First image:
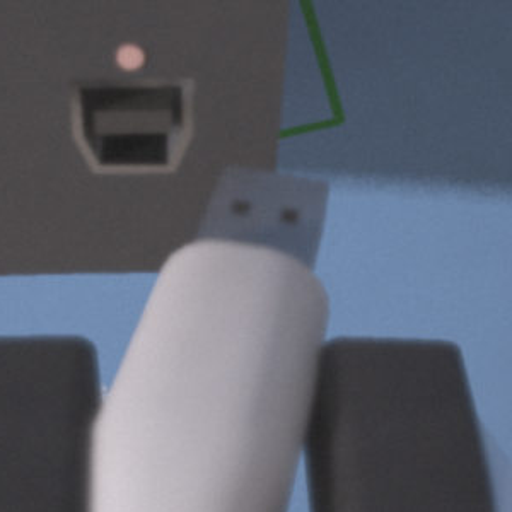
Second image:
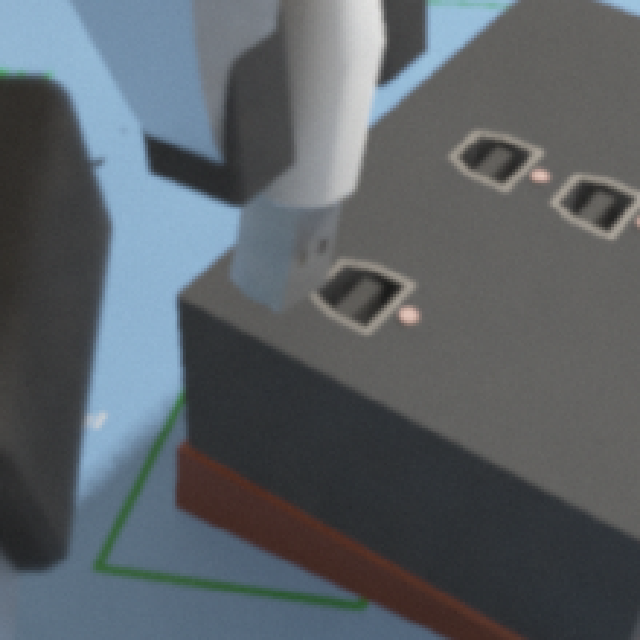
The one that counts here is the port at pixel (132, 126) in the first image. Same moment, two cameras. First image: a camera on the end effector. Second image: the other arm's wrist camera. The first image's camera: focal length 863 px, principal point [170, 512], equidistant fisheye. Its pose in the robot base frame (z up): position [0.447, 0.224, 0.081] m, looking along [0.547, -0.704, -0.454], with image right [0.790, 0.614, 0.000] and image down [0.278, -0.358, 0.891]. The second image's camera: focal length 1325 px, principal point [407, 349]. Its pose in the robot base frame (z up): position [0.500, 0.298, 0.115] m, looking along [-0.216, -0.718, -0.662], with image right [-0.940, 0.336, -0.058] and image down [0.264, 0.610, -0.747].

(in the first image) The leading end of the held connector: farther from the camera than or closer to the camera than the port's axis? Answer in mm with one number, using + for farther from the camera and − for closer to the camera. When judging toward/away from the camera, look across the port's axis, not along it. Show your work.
The first image: tip at [274, 210], port at [132, 126]
The second image: tip at [274, 286], port at [358, 292]
Let g be the gap along the axis, d the offset away from the first image's camera, and s the offset to the right in the first image
s ≈ 11.0 mm
In the first image it looks 5.6 mm out along the axis: 0.48 g + 0.86 d - 0.14 s = 5.6
In the second image it looks 0.2 mm out along the axis: 0.72 g + 0.32 d - 0.61 s = 0.2
Solving: g = 7.9 mm, d = 3.9 mm
=> +3.9
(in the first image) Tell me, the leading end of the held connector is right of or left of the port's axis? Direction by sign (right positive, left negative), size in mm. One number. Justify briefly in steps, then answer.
Tip at [274, 210], port at [132, 126]
Gap along the axis ≈ 7.8 mm
Pushed straight in, it lands at [266, 159]
Its miss has a component of 132.1 px right
Scale that way ≈ 11.97 px/mm
Offset = 132.1 / 11.97 = 11.0 mm
=> +11.0
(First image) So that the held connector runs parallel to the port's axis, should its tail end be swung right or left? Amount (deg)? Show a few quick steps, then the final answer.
Tip at [274, 210]
20 mm back along its center line: [218, 387]
If it were straight, that would be at [302, 393]
The difference has a component of 82.8 px left
At about 16.07 px/mm, that's 82.8 / 16.07 = 5.2 mm
Its tail end leans asin(5.2 / 20) = 15° that way, so its tip points right
=> 15 deg right
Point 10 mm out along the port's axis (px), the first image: [128, 190]
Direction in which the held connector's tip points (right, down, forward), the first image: [0.26, -0.79, 0.55]
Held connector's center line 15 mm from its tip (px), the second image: [297, 154]
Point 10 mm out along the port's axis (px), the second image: [362, 224]
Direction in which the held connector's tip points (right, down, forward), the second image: [-0.20, 0.82, 0.53]
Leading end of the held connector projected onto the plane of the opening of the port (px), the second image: [274, 339]
